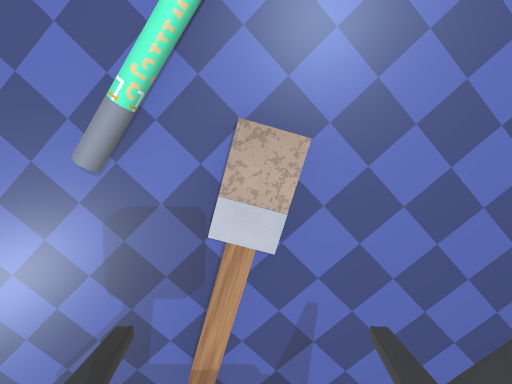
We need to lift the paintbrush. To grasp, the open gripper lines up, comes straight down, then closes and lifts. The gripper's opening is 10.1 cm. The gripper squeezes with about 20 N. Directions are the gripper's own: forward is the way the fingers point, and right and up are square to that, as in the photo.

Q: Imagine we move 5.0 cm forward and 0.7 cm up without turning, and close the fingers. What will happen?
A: The fingers miss it, and close on air.
